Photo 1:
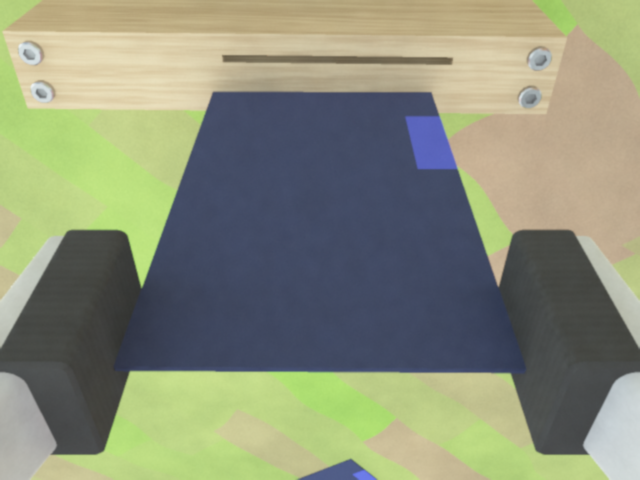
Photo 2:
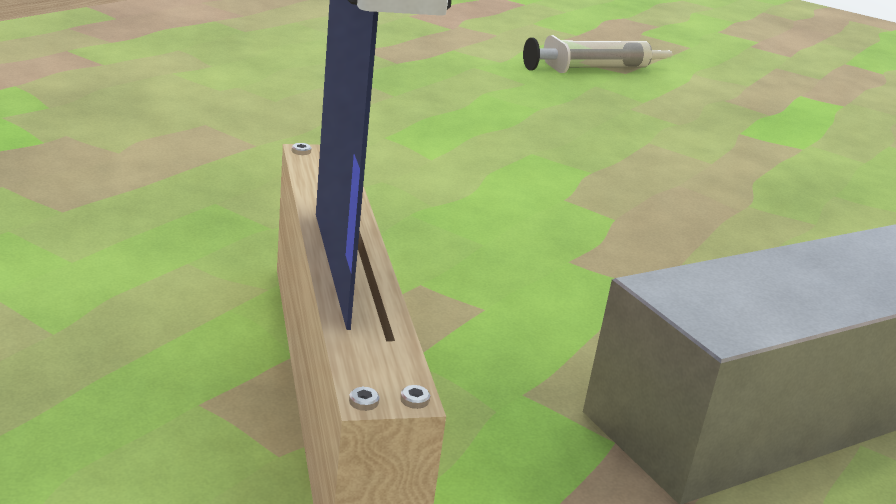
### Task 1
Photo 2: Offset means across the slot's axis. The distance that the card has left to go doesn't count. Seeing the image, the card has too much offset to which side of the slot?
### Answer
The left
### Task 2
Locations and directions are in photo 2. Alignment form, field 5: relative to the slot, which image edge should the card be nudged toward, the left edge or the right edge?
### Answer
Right edge
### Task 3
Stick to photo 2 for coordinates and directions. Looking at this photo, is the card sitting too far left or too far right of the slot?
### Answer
It's sitting too far left.
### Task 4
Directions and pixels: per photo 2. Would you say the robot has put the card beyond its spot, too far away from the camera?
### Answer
Yes
